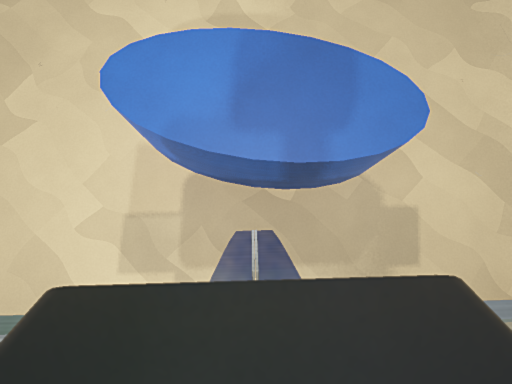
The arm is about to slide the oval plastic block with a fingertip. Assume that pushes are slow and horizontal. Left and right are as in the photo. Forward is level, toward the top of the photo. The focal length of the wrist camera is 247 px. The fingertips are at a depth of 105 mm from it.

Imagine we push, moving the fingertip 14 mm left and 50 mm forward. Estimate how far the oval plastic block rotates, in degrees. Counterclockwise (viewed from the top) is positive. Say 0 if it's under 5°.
-21

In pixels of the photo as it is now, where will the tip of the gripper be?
(224, 127)

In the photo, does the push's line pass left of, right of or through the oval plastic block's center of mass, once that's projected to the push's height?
Left of it
